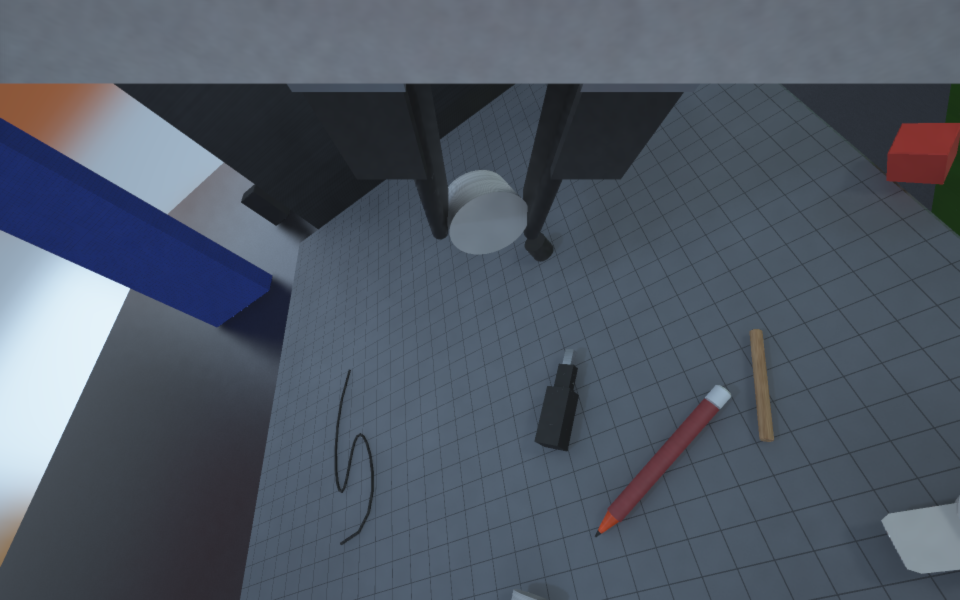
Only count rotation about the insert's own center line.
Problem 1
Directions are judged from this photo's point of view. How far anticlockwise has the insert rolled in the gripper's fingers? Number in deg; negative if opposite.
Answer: 22

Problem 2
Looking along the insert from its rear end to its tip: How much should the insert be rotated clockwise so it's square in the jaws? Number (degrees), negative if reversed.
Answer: 22
